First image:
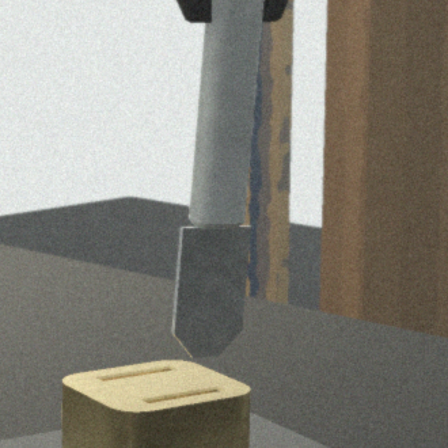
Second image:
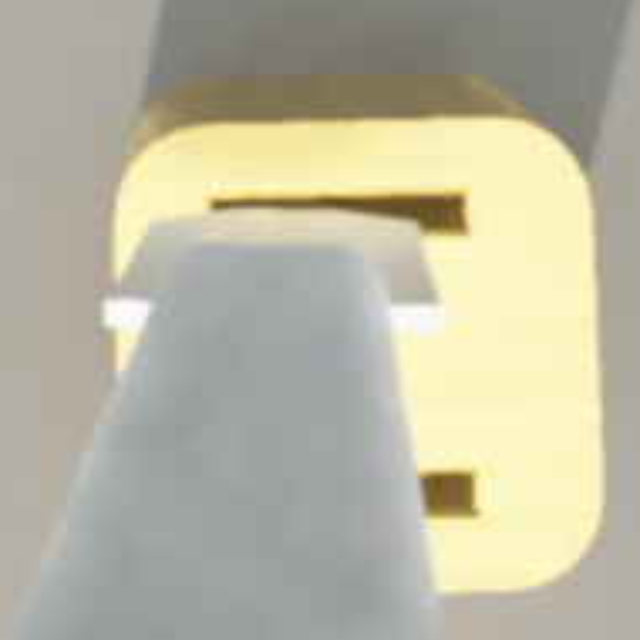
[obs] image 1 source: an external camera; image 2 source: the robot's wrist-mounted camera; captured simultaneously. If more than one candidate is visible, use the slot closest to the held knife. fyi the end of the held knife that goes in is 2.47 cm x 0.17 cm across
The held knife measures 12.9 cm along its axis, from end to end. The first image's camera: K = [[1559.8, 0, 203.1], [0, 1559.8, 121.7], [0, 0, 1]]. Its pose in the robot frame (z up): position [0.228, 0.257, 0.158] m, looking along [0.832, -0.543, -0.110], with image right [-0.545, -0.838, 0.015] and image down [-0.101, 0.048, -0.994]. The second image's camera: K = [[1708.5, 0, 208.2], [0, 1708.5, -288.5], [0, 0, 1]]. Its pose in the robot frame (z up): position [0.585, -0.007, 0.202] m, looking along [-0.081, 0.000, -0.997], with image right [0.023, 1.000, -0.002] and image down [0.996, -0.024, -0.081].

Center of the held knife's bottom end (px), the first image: x=205, y=356
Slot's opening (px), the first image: x=183, y=394
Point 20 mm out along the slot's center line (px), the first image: x=184, y=331
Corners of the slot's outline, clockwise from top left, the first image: x=143, y=399, x=216, y=387, x=222, y=390, x=149, y=402
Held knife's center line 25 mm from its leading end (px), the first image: x=211, y=277
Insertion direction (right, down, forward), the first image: [-0.01, 0.99, 0.11]
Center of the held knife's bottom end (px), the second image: x=285, y=214
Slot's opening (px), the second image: x=339, y=215
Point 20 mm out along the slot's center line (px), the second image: x=355, y=261
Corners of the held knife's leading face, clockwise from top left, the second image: x=236, y=209, x=333, y=210, x=333, y=219, x=236, y=218
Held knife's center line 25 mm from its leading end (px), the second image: x=278, y=270
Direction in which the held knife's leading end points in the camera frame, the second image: [0.07, 0.11, 0.99]
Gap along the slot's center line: 11.8 mm
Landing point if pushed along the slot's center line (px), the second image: x=280, y=190
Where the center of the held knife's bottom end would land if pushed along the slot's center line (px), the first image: x=204, y=394
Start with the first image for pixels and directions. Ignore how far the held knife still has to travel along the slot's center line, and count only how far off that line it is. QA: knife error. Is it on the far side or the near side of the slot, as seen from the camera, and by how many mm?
Far side, 1.1 mm
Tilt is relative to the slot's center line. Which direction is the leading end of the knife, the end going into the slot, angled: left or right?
left
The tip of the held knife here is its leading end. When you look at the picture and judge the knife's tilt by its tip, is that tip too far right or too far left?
The tip is too far left.
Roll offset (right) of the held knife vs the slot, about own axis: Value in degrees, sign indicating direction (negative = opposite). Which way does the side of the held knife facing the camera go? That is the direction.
-1
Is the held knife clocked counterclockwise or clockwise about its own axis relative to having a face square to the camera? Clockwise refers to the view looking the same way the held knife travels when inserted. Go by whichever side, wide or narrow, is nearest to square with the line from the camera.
Counterclockwise
